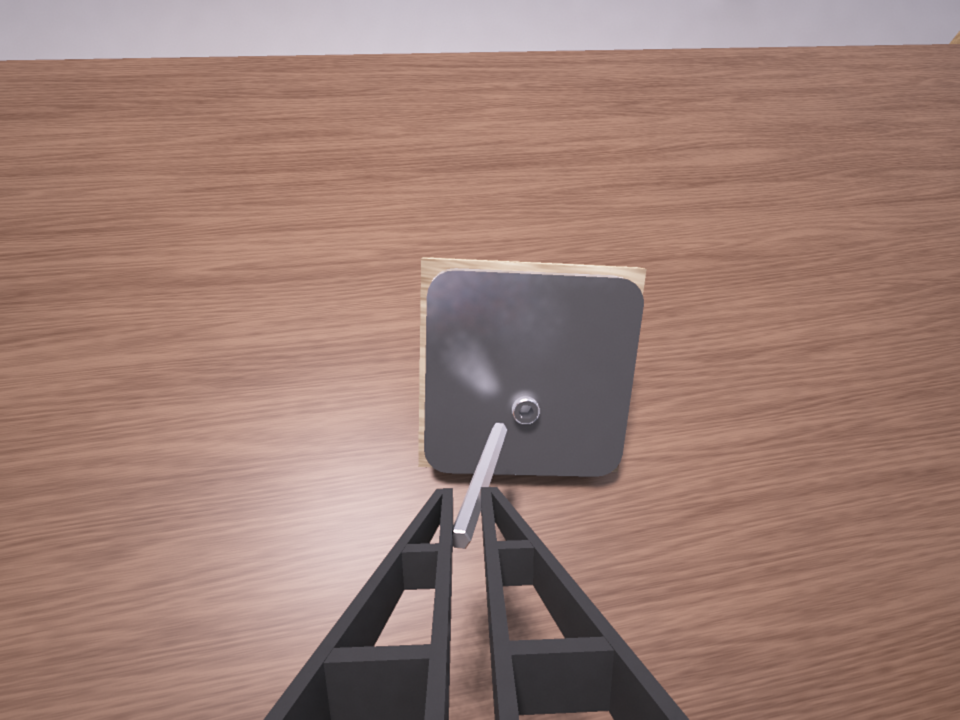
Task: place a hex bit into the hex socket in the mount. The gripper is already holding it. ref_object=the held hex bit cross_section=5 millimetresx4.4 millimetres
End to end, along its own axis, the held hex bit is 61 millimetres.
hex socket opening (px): (526, 412)
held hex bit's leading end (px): (499, 428)
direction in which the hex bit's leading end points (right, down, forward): [0.18, -0.24, 0.95]
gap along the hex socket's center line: 13.9 mm
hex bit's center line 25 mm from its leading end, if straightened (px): (506, 464)
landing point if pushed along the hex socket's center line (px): (496, 413)
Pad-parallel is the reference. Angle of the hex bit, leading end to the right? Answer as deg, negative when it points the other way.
12.5
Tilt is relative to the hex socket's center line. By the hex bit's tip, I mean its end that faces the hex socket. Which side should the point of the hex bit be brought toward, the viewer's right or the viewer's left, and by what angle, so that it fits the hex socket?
The viewer's left, 11.7°
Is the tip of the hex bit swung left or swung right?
It's swung right.
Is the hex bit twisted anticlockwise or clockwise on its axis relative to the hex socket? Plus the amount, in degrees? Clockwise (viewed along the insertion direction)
anticlockwise, 3.4°
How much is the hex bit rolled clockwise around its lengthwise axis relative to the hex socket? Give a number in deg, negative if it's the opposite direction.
-3.4
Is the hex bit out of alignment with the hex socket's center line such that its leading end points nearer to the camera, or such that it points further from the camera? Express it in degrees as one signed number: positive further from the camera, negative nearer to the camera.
4.6
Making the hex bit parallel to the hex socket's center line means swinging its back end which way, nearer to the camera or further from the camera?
further
